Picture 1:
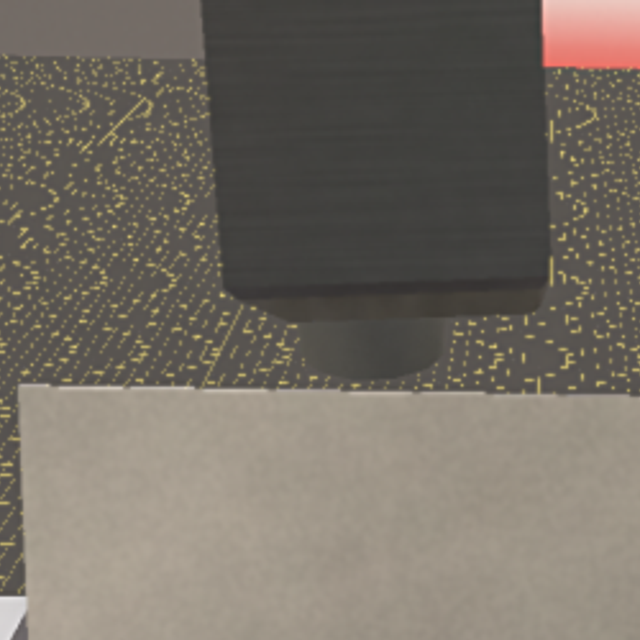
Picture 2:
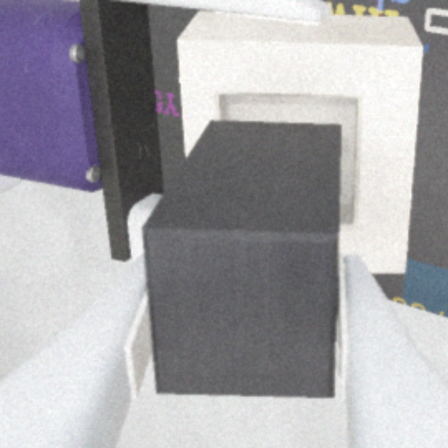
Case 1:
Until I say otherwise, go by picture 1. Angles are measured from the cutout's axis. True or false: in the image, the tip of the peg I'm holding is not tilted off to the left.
True

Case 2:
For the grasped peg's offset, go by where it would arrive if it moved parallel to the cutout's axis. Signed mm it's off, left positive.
-1.0 mm

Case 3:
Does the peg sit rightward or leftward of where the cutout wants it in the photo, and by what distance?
Rightward, 1.0 mm

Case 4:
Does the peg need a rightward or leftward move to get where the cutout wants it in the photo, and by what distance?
Leftward, 1.0 mm

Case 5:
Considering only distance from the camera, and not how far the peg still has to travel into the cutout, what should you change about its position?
Move it farther from the camera

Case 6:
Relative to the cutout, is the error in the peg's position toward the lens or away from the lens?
Toward the lens

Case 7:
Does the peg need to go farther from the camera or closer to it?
Farther from the camera, by 2.5 mm.
